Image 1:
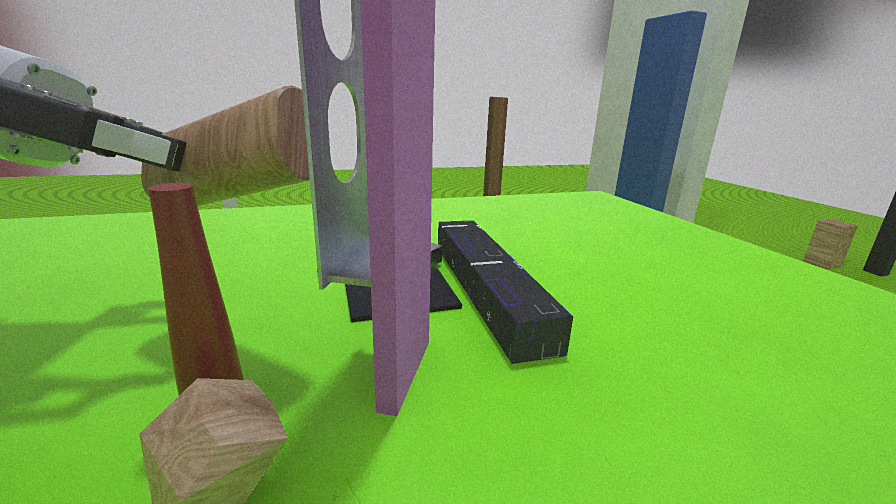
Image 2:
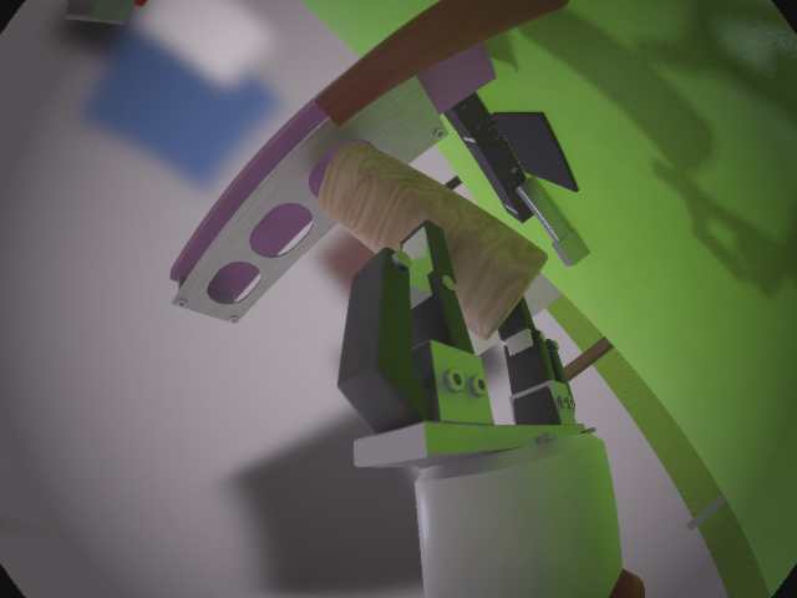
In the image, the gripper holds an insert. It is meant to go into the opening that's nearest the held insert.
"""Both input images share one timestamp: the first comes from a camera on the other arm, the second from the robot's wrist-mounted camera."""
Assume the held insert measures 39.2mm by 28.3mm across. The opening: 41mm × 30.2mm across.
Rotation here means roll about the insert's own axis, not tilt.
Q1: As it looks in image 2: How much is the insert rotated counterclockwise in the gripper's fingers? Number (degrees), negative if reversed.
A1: 16

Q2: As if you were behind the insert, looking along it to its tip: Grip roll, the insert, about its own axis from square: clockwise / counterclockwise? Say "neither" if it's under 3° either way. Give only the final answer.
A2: Counterclockwise
